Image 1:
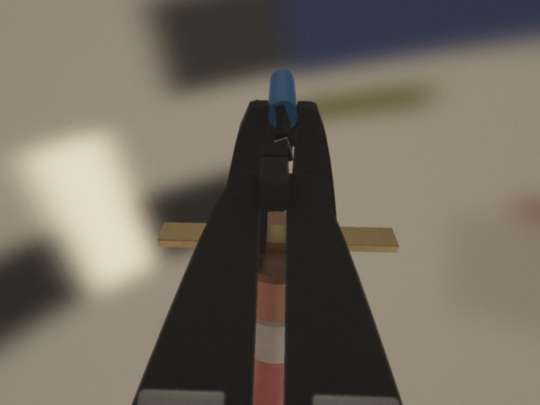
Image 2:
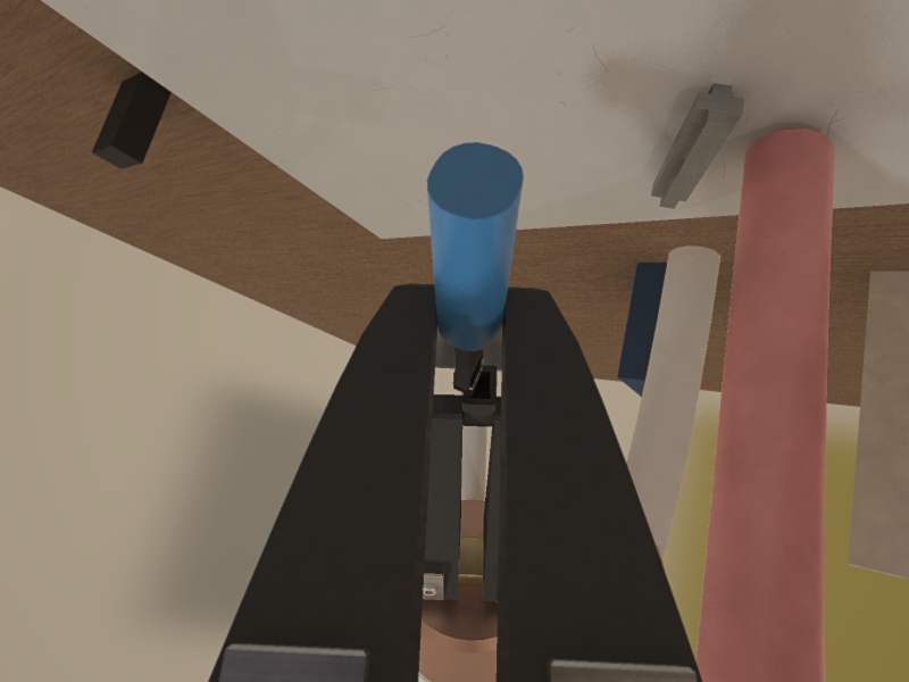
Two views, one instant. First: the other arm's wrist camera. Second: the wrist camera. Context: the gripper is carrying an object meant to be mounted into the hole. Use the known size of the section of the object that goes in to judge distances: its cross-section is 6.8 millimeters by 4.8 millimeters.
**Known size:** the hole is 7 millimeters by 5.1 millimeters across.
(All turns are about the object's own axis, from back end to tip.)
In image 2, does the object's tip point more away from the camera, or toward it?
Away
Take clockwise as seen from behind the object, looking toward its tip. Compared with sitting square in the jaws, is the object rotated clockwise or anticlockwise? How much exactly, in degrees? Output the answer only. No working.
Clockwise, 21°
